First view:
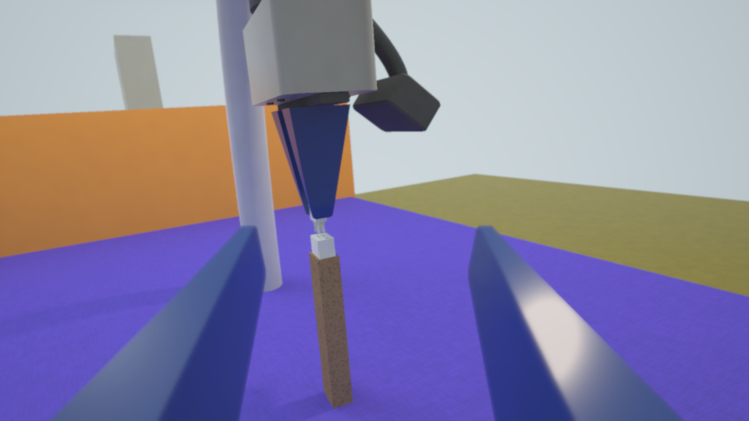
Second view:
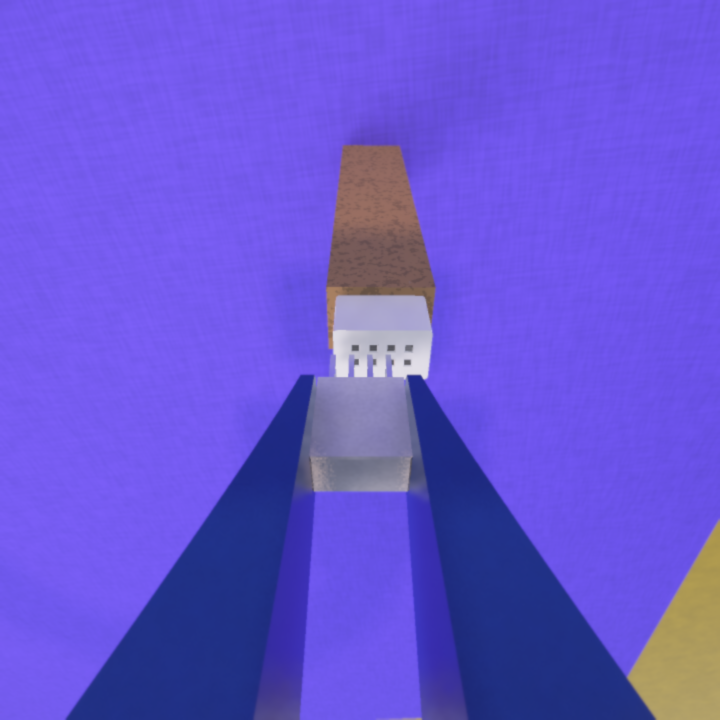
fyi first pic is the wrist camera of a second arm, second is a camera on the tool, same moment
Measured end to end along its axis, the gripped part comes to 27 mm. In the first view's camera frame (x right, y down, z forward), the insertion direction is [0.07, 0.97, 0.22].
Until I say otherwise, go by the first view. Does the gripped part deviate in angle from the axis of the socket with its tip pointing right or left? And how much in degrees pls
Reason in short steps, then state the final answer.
Tip at (319, 232)
10 mm back along its center line: (318, 218)
If it were straight, that would be at (318, 218)
The difference has a component of 0.0 px left
At about 1.4 px/mm, that's 0.0 / 1.4 = 0.0 mm
Its rear end leans asin(0.0 / 10) = 0° that way
So: 0°
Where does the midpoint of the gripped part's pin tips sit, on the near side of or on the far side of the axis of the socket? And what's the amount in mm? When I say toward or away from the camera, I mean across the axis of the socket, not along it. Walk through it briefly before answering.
The first view: tip at (319, 232), socket at (321, 236)
The second view: tip at (360, 364), socket at (381, 355)
Let g be the gap along the axis, d the offset away from the first view's camera, and s the offset to the right in the first view
s ≈ -1.2 mm
In the first view it looks 3.5 mm out along the axis: 0.97 g + 0.26 d = 3.5
In the second view it looks -4.2 mm across the axis (right is positive): -0.94 d + 0.35 s = -4.2
Solving: g = 2.5 mm, d = 4.0 mm
So: far side, 4.0 mm
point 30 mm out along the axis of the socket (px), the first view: (317, 195)
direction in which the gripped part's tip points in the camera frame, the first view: [0.07, 0.97, 0.22]
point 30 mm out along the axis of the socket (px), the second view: (388, 476)
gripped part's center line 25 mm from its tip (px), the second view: (360, 464)
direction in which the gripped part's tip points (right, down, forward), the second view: [0.00, -0.61, 0.79]
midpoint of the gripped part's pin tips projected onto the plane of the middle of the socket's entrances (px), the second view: (360, 356)
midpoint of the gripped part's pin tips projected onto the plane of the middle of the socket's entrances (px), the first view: (320, 235)
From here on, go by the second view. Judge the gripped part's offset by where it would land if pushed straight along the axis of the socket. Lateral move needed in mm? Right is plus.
4.2 mm
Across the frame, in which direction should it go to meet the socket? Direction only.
right
